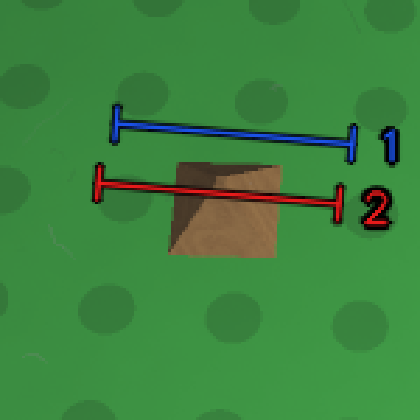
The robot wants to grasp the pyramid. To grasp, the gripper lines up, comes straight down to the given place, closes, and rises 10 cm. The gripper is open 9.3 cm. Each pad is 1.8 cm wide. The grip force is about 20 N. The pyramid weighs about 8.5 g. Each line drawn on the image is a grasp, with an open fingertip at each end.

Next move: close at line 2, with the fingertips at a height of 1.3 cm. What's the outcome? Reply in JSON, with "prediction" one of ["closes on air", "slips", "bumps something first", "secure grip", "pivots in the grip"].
{"prediction": "slips"}
